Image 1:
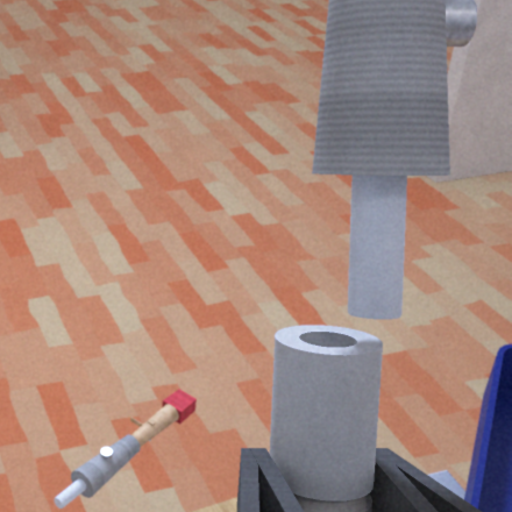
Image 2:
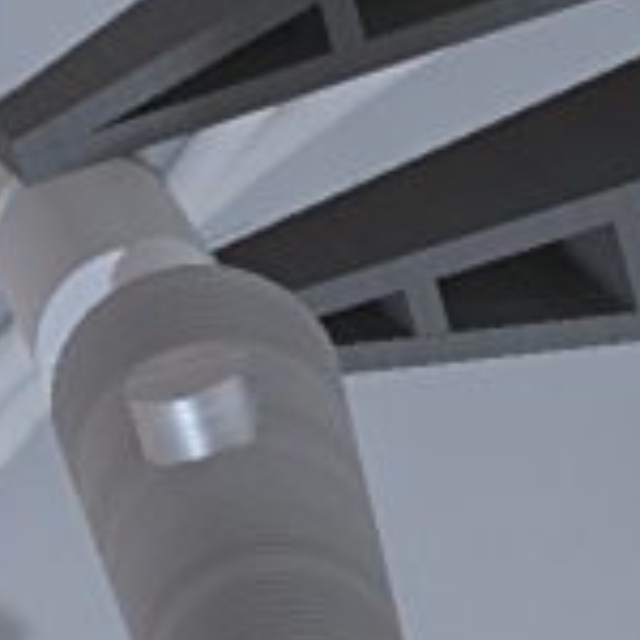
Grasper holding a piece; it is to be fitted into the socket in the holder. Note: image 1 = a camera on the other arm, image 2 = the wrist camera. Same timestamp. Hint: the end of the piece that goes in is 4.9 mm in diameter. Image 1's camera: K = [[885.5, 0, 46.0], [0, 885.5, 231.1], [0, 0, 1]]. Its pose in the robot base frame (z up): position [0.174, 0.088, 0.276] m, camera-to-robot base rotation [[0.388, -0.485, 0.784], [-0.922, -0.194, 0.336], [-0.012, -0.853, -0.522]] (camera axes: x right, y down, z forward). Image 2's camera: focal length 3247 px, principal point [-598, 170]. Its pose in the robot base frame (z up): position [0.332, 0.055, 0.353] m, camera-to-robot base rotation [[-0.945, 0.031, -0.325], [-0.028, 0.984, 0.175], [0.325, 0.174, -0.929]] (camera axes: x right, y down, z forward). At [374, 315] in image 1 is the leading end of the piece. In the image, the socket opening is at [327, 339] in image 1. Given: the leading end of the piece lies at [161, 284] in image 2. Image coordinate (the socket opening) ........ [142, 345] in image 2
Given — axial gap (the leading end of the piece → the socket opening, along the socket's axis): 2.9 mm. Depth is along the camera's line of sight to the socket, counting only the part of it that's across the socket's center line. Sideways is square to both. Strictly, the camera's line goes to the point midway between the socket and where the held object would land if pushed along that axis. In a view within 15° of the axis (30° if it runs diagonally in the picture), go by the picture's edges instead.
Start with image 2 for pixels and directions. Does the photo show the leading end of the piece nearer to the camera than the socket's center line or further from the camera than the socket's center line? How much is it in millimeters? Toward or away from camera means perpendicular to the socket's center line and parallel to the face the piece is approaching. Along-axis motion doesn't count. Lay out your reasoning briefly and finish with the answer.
Image 2: tip at [161, 284], socket at [142, 345]
Image 1: tip at [374, 315], socket at [327, 339]
Let g be the gap along the axis, d the offset away from image 2's camera, and s the offset to the right in image 2
s ≈ 2.1 mm
In image 2 it looks -2.1 mm out along the axis: 0.4 g + 0.92 d - 0.02 s = -2.1
In image 1 it looks 2.7 mm out along the axis: 0.96 g - 0.13 d - 0.24 s = 2.7
Solving: g = 2.9 mm, d = -3.5 mm
So: 3.5 mm nearer
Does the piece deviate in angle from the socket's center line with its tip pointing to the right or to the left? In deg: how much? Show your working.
Tip at [161, 284]
30 mm back along its center line: [245, 566]
If it were straight, that would be at [315, 549]
The difference has a component of 68.9 px to the left
At about 26.52 px/mm, that's 68.9 / 26.52 = 2.6 mm
Its back end leans asin(2.6 / 30) = 5° that way, so its tip points to the right
So: 5° right
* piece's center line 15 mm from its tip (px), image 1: [379, 159]
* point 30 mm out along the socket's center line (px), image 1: [345, 27]
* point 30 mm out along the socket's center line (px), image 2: [287, 615]
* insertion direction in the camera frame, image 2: [0.03, -0.30, 0.95]
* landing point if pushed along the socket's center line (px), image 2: [149, 264]
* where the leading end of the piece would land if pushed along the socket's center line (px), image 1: [372, 343]
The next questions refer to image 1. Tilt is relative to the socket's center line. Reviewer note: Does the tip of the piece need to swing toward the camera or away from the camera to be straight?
The tip needs to swing 5° away from the camera.
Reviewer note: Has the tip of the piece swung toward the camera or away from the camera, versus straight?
The tip has swung 5° toward the camera.
